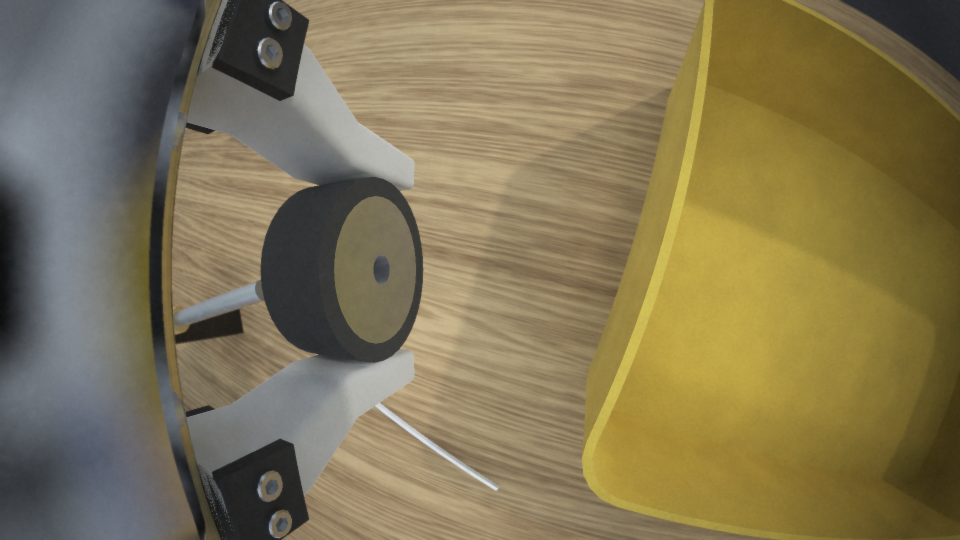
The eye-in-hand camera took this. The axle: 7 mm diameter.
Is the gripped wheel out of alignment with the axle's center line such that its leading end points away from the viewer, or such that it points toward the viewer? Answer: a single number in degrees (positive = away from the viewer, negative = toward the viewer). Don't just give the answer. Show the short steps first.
If it were straight, the gripped wheel would be seen about 50° from end-on
It's seen about 47° from end-on
Its tail end leans 50 - 47 = 3° toward the viewer, so its leading end points away from the viewer
Answer: 3
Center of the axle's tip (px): [263, 290]
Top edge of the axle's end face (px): [260, 279]
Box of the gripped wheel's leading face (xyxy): [259, 186, 369, 352]
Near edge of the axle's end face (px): [255, 292]
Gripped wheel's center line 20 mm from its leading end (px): [380, 269]
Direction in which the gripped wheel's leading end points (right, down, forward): [-0.95, 0.00, 0.31]
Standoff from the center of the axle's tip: 28.1 mm
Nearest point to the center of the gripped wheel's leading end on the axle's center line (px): [323, 270]
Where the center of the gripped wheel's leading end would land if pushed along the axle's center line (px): [263, 289]
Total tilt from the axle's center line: 13°
